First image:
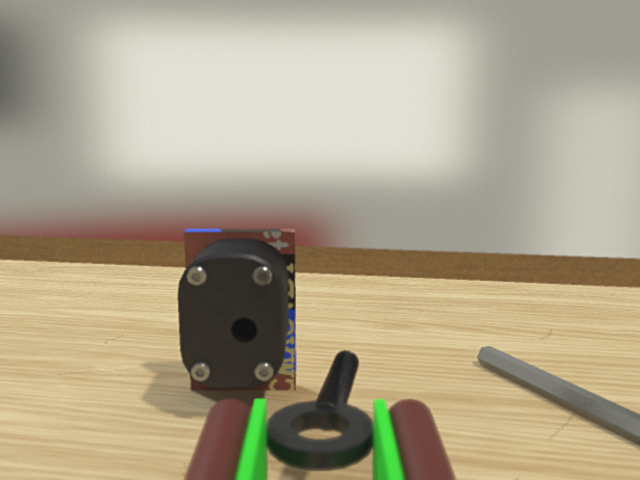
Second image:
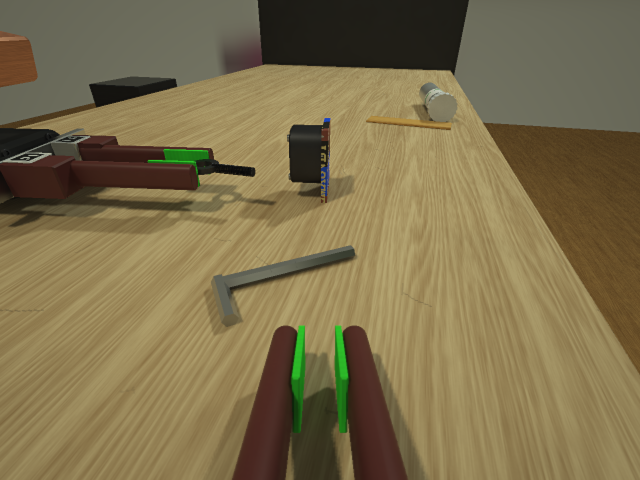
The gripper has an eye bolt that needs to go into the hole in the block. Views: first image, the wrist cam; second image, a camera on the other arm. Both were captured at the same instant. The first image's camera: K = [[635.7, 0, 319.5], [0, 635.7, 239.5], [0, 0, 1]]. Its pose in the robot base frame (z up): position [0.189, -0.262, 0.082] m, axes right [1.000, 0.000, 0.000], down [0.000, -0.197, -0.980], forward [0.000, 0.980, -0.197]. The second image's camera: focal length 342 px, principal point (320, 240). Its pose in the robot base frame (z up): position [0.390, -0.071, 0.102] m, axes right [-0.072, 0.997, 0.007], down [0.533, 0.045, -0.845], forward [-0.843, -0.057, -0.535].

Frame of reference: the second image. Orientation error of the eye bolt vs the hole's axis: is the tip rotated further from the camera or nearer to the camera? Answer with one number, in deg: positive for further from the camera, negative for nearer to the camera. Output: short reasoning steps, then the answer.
Tip at (253, 172)
30 mm back along its center line: (209, 167)
If it were straight, that would be at (205, 170)
The difference has a component of 3.1 px further from the camera
At about 0.62 px/mm, that's 3.1 / 0.62 = 5.0 mm
Its back end leans asin(5.0 / 30) = 10° that way, so its tip points nearer to the camera
Answer: -10

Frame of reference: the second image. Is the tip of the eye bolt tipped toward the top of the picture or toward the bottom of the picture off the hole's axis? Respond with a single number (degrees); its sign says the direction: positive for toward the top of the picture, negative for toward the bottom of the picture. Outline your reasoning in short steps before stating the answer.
Tip at (253, 172)
30 mm back along its center line: (209, 167)
If it were straight, that would be at (205, 170)
The difference has a component of 3.2 px toward the top of the picture
At about 1.64 px/mm, that's 3.2 / 1.64 = 2.0 mm
Its back end leans asin(2.0 / 30) = 4° that way, so its tip points toward the bottom of the picture
Answer: -4

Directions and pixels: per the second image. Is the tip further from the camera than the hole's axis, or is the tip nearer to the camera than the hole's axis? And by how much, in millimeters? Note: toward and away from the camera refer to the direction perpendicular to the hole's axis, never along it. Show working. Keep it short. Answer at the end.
The second image: tip at (253, 172), hole at (291, 158)
The first image: tip at (346, 361), hole at (244, 330)
Let g be the gap along the axis, d the offset away from the second image's camera, and s the offset downward in the second image
s ≈ 9.6 mm
In the second image it looks 23.0 mm out along the axis: 0.99 g - 0.15 d = 23.0
In the first image it looks 24.6 mm across the axis (right is positive): -0.77 d + 0.64 s = 24.6
Solving: g = 19.6 mm, d = -24.0 mm
Answer: Nearer, 24.0 mm
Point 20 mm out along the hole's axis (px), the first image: (233, 359)
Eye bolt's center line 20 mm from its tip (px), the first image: (332, 399)
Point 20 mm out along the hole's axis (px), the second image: (262, 157)
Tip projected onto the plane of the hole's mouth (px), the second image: (285, 173)
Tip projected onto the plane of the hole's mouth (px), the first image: (343, 332)
